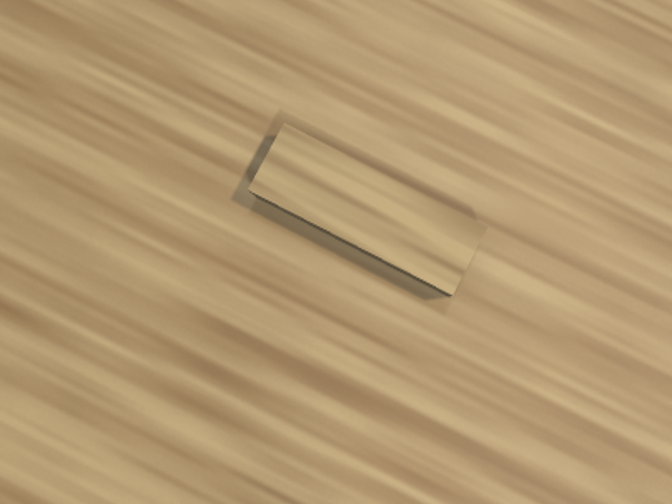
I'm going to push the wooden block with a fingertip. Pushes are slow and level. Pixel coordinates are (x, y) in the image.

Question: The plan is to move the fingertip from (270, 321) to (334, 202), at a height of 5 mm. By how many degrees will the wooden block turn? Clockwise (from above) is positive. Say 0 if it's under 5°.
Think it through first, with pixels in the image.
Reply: In the image, it goes mostly up.
The center of mass is at (368, 211).
The push's line passes left of the center of mass.
Pushing up, left of the center of mass, turns it clockwise.
Answer: 31
